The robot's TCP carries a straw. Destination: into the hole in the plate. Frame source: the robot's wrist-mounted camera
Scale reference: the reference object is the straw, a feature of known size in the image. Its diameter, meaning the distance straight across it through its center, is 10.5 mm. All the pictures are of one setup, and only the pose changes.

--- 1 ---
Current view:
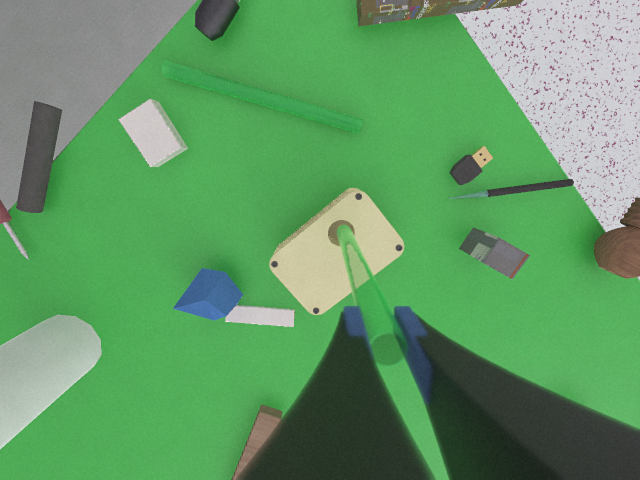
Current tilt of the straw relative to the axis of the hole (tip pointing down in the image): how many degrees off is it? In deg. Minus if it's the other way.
0.0
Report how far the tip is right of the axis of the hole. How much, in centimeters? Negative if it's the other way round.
0.17
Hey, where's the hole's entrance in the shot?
(341, 233)
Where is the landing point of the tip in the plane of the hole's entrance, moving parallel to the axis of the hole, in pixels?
(343, 231)

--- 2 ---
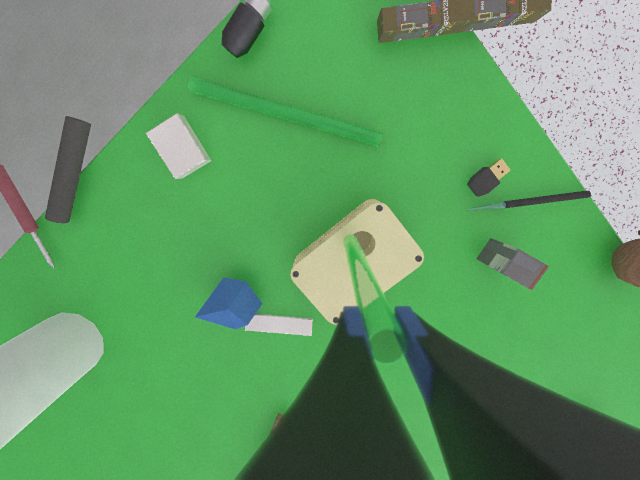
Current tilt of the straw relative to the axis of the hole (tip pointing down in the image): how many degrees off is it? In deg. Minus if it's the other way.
2.0
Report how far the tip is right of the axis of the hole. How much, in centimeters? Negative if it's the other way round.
-0.88
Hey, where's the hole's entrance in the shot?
(361, 244)
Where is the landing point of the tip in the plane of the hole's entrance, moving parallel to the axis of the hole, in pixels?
(350, 241)

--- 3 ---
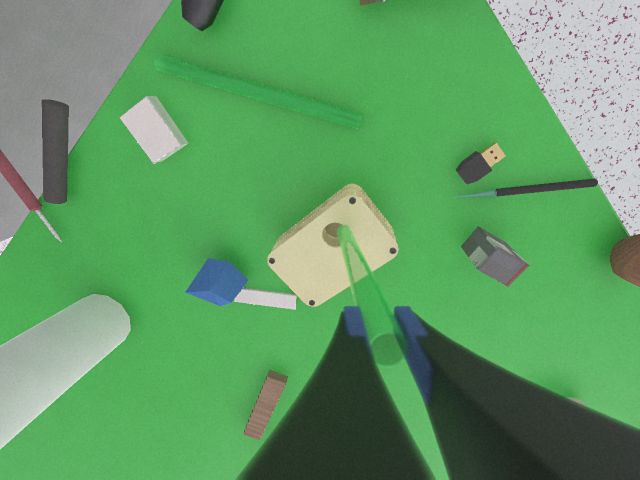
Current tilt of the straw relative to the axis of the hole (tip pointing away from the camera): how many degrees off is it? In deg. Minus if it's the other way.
11.2
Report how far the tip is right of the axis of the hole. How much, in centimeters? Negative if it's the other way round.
0.60
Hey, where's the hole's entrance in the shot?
(335, 235)
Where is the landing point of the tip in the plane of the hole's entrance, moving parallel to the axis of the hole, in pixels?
(344, 231)

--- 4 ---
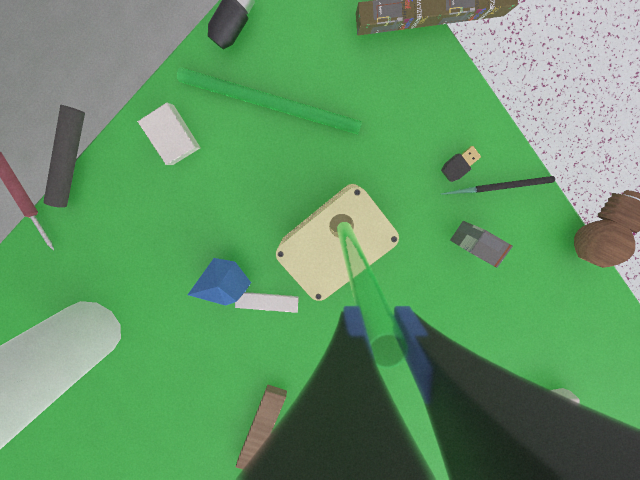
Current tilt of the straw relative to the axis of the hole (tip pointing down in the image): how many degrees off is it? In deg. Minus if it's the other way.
0.0
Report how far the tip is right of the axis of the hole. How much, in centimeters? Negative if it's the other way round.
0.03
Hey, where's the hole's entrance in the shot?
(341, 226)
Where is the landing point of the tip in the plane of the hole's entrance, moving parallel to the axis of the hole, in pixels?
(342, 222)

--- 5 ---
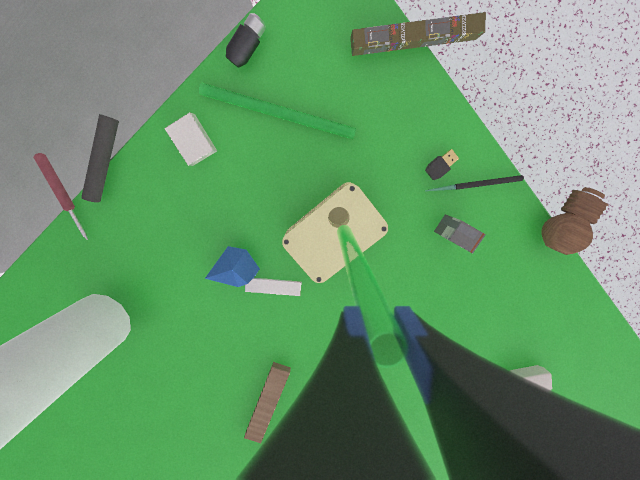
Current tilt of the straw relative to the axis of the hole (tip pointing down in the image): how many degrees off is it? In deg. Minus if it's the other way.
0.0
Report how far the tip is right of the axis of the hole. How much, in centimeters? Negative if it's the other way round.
0.00
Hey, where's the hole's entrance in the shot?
(338, 217)
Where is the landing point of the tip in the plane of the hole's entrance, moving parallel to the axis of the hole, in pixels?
(338, 217)

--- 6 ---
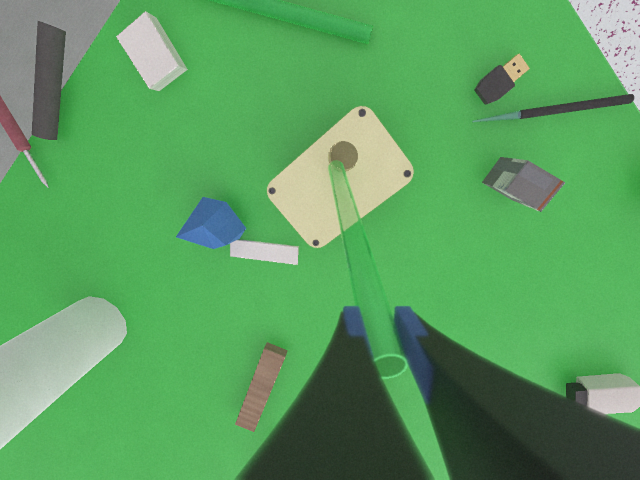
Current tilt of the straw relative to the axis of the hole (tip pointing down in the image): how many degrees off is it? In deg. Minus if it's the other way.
-15.4
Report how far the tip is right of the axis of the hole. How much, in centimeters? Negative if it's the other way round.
-0.44
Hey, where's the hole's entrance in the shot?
(342, 156)
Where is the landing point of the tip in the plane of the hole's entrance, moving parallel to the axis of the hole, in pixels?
(336, 167)

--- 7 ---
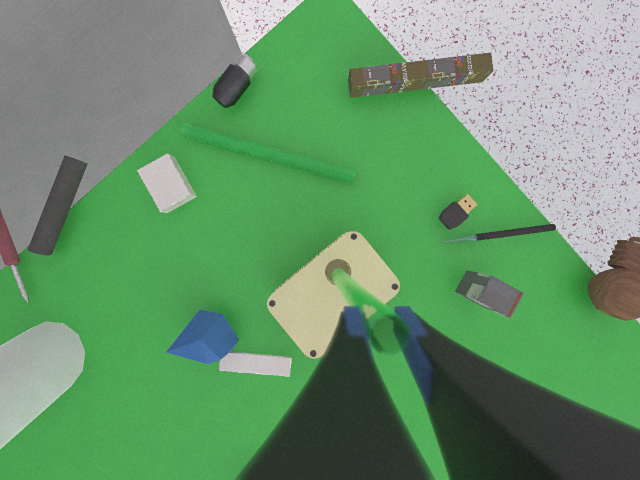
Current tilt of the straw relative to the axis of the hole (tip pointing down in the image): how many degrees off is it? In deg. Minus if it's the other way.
0.8
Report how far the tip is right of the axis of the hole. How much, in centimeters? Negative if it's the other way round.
0.01
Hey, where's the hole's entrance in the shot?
(338, 272)
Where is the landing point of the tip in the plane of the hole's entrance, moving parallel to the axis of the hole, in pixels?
(338, 275)

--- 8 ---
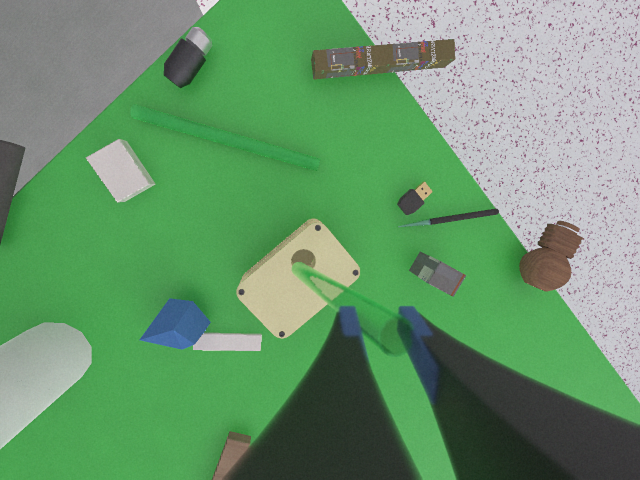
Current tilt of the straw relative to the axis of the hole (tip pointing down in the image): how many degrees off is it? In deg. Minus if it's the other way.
8.0
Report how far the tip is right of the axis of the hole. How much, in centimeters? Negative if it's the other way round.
-0.48
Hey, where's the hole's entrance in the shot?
(303, 261)
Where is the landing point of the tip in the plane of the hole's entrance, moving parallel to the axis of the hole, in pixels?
(297, 261)
